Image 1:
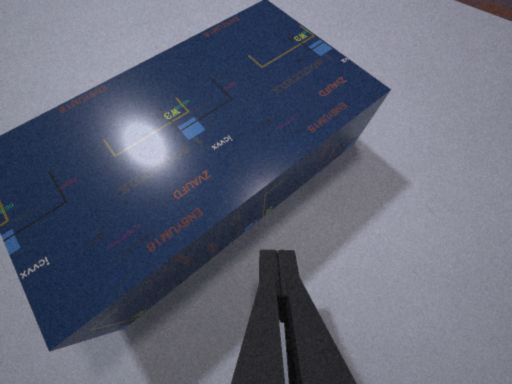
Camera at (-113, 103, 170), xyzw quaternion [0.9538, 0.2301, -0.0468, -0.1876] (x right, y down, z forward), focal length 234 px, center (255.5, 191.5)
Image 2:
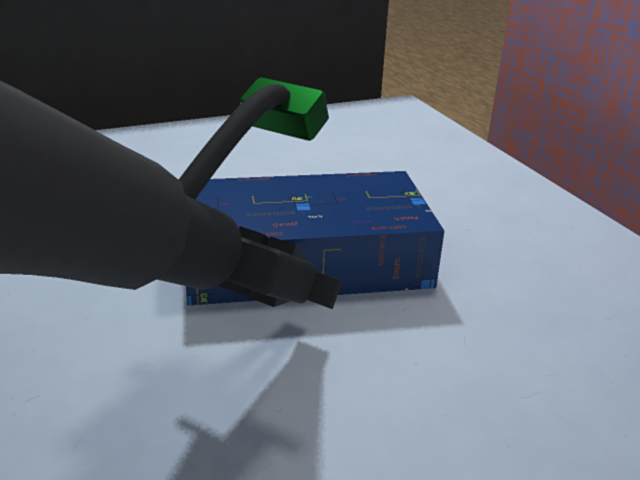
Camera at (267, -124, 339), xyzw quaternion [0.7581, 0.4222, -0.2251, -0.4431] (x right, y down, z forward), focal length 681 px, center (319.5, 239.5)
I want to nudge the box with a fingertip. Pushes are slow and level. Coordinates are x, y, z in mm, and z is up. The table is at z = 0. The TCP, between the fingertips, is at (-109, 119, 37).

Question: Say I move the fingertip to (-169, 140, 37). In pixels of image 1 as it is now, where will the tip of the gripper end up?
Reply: (203, 186)

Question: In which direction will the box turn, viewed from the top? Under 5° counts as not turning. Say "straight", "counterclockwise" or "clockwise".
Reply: clockwise

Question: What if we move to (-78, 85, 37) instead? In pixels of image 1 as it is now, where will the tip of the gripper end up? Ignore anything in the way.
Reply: (305, 359)

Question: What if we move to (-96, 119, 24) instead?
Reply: (294, 275)

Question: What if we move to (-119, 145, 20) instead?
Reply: (277, 222)

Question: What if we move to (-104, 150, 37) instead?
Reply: (306, 217)

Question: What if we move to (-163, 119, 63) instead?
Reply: (180, 205)
